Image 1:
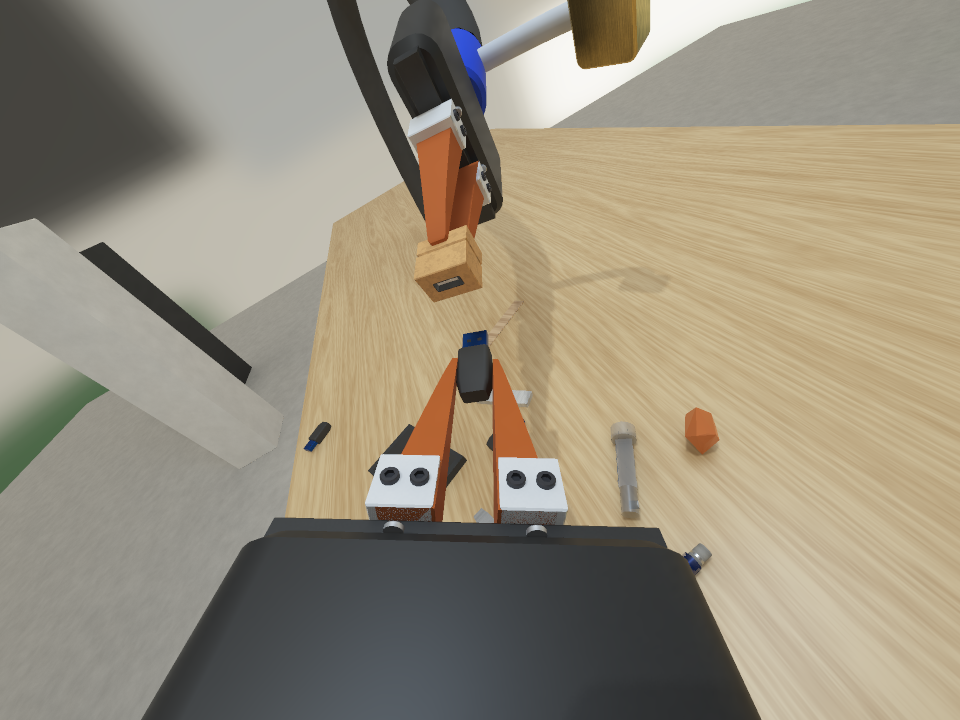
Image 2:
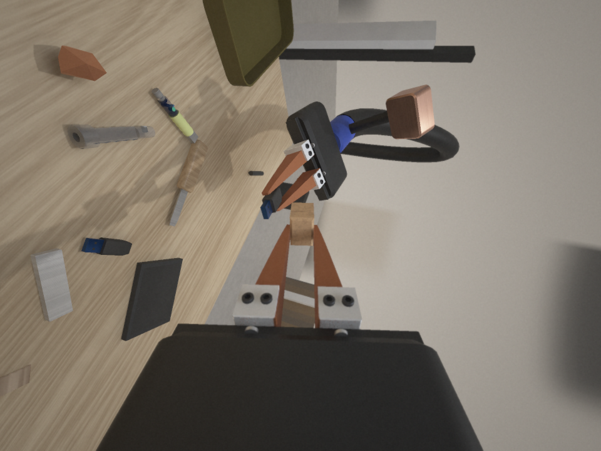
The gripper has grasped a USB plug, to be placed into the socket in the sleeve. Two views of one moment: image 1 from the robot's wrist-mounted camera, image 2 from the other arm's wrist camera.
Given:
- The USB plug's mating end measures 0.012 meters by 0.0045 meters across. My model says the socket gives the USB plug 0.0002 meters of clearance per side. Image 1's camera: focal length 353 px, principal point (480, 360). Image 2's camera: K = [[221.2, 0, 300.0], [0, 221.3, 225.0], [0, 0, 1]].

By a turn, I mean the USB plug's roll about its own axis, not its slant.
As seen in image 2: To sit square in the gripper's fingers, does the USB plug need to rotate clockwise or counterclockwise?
counterclockwise
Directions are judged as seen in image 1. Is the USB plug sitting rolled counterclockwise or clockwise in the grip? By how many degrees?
15.0° counterclockwise
